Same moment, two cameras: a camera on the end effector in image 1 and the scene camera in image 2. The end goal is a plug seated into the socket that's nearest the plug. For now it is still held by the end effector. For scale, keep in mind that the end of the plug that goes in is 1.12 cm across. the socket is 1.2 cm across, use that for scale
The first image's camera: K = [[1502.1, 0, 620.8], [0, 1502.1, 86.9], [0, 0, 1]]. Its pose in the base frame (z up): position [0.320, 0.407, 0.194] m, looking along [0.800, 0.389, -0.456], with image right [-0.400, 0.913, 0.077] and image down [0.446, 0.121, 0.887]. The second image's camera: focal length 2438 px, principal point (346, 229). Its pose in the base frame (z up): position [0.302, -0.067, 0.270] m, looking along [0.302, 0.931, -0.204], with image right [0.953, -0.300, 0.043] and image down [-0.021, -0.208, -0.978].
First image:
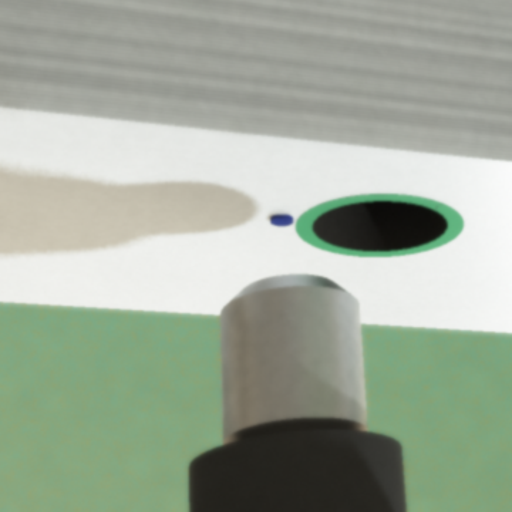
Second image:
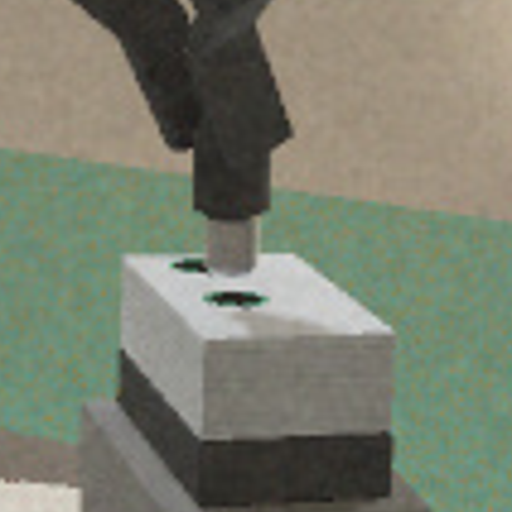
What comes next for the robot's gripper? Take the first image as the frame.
Swing the plug's rear end 3.6° left, pivoting on its tip. Move the plug 7.6 mm right and 5.5 mm away from the camera. Then slide it straight in.
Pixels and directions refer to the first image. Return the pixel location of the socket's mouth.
(380, 226)
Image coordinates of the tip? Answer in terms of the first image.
(289, 291)
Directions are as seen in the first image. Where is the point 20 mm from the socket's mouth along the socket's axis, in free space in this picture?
(381, 449)
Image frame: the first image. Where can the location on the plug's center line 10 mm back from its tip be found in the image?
(294, 409)
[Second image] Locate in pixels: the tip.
(231, 273)
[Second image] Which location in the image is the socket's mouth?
(236, 298)
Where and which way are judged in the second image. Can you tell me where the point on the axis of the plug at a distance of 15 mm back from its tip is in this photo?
(231, 206)
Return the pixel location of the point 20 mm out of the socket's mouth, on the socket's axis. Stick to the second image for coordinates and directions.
(239, 211)
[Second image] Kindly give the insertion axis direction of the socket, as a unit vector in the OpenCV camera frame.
[-0.04, 0.98, 0.20]
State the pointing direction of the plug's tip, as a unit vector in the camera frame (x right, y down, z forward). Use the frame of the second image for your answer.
[-0.01, 0.99, 0.15]
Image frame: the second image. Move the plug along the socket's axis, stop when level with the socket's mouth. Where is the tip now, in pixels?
(230, 308)
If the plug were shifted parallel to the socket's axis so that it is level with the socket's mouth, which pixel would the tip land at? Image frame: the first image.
(291, 202)
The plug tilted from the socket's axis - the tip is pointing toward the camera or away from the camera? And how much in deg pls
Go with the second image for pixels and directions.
Toward, 3.0°
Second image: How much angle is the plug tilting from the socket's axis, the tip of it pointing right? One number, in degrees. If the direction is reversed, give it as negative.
+2.0
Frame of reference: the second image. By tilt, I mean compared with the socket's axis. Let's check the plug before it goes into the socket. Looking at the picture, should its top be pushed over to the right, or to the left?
Right
